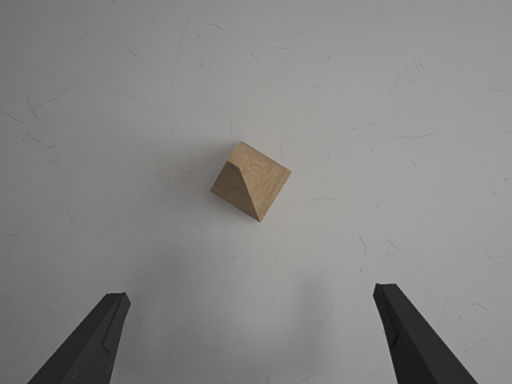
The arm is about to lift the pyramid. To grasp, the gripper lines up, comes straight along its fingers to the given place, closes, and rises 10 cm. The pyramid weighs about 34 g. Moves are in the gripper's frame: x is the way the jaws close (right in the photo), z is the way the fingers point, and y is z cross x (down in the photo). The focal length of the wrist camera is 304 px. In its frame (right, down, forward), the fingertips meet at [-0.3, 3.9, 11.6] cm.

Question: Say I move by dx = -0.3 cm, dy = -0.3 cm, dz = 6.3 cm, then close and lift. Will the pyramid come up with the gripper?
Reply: No.
